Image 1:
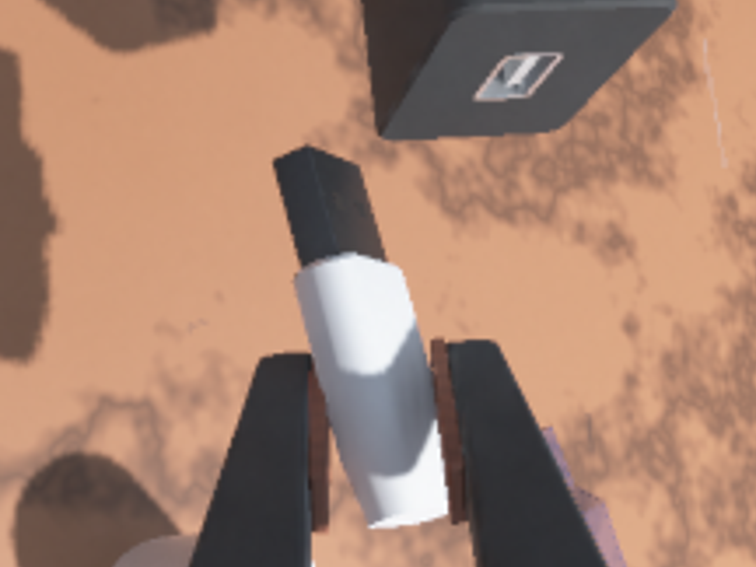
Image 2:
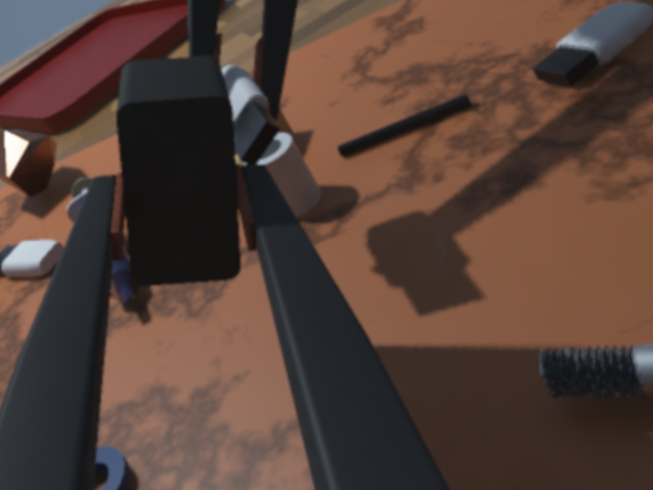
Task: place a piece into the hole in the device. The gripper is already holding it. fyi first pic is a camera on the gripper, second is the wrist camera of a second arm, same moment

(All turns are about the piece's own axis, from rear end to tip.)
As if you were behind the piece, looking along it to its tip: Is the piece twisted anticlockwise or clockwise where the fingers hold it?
anticlockwise
